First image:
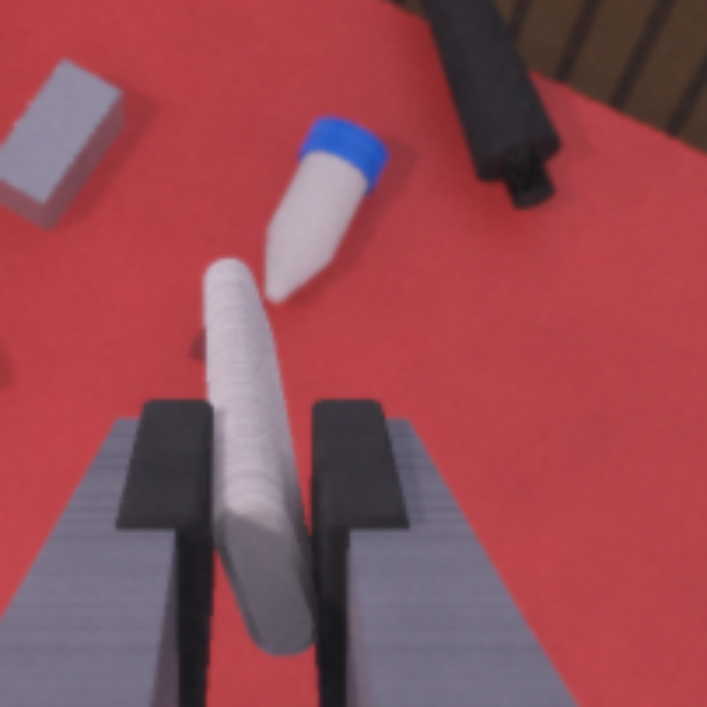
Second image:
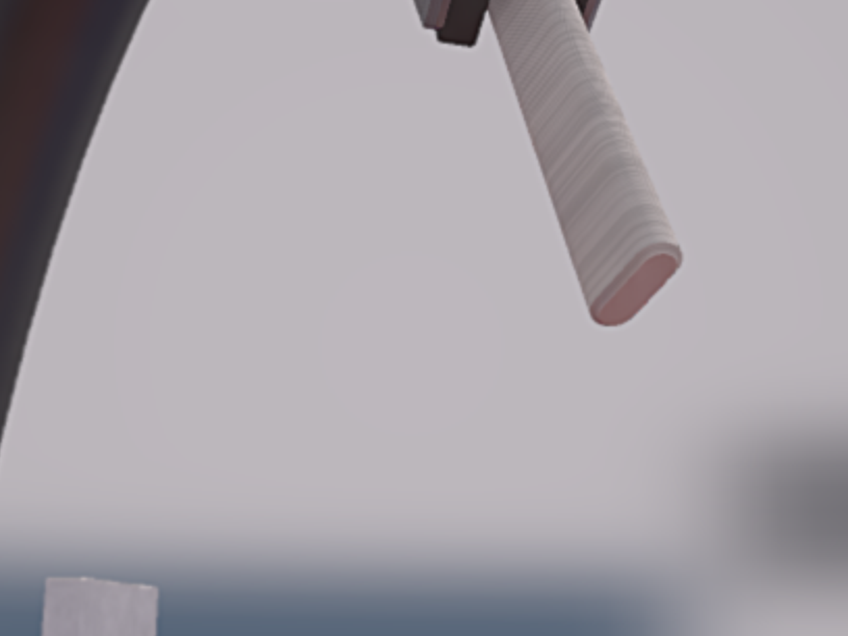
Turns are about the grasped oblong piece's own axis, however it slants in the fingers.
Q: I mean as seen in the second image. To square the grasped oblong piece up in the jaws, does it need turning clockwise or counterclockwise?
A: counterclockwise
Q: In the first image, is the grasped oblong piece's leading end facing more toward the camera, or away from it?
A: away
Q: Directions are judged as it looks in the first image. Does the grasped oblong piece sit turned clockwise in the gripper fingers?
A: no
